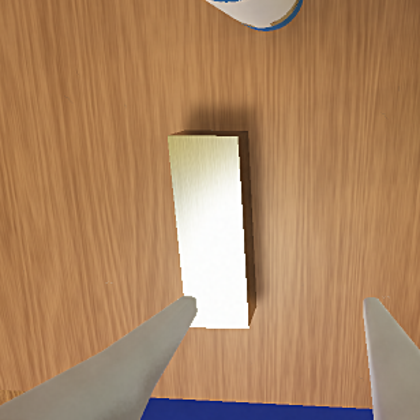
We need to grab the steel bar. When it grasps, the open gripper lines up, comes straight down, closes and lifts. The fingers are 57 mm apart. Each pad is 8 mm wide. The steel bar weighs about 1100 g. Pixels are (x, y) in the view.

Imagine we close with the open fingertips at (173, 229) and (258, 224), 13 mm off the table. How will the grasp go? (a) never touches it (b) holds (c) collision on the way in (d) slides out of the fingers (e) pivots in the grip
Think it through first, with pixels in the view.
Way in: clear.
The fingers overlap it by 14 mm from their tips.
Width at the pads: 41 mm
Once gripped, the pads press on it about 5° from head-on.
Weight: about 1100 g
Center of mass: (217, 230), 3 mm horizontally from the middle of where it's gripped
The pads can hold that.
Answer: b
